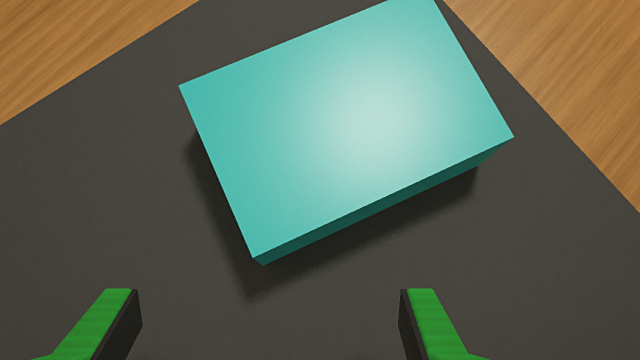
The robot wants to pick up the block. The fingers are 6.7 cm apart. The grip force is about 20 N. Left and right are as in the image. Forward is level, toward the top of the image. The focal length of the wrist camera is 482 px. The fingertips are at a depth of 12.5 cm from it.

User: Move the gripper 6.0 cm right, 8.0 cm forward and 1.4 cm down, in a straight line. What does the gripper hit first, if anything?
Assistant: Nothing
